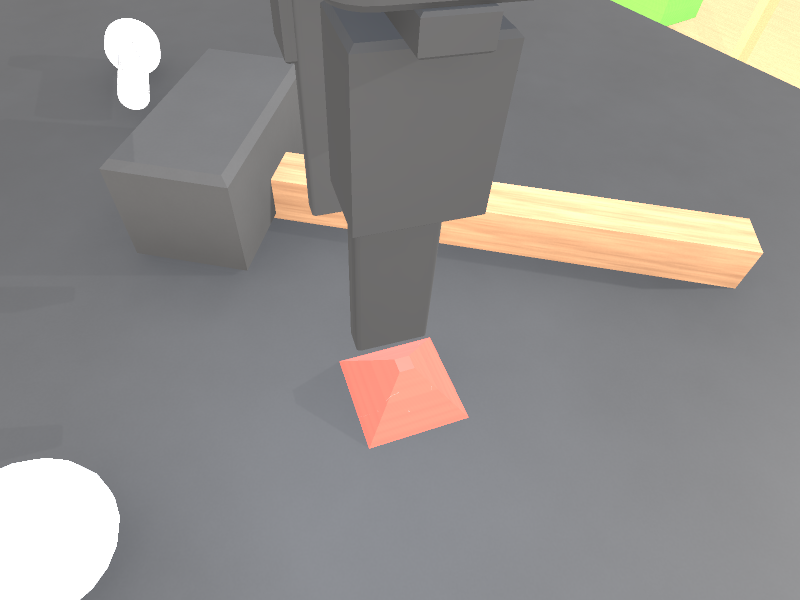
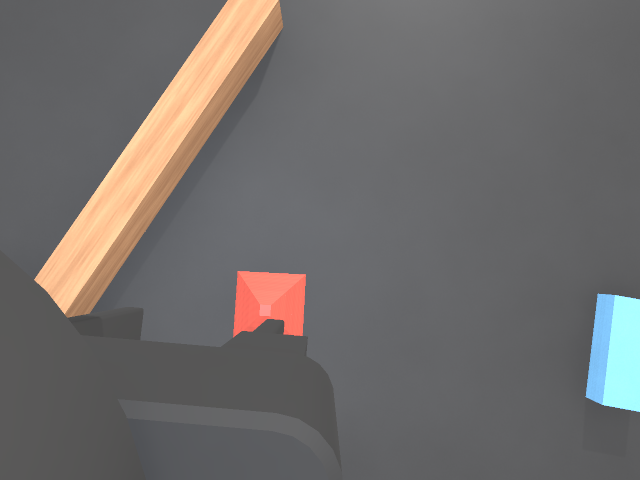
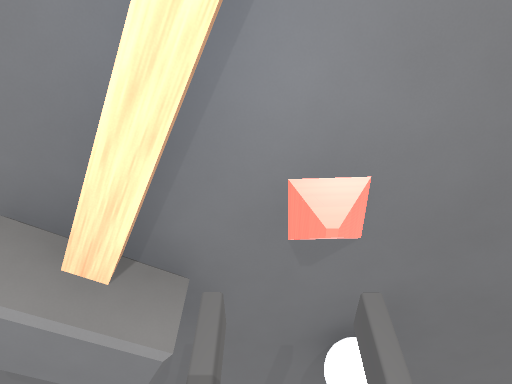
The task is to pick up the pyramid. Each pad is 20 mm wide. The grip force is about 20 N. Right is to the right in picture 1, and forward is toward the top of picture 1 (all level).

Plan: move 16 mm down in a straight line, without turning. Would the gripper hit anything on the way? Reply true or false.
false
